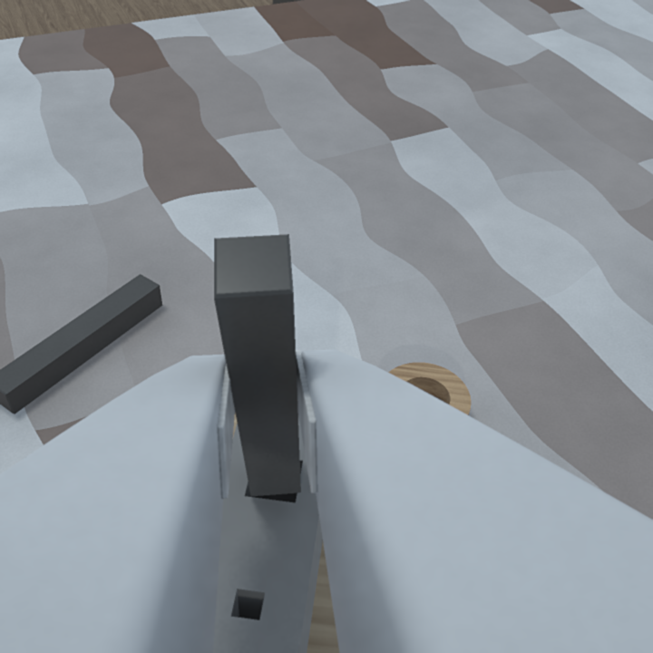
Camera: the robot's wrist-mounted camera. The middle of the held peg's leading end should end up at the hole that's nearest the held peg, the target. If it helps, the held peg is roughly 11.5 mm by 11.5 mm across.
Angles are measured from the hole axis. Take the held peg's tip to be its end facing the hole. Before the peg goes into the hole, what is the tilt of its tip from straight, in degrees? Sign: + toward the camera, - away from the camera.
-11.0°
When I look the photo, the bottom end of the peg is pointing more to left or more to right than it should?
right
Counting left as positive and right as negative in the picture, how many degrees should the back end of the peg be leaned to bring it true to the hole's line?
-2.3°
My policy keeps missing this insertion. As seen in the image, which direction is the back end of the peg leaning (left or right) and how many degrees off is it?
Left, 2.3 degrees
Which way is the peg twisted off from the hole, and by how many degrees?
Counterclockwise, 12.3°
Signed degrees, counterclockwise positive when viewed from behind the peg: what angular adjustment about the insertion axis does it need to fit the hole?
-12.3
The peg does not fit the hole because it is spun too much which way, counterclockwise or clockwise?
counterclockwise
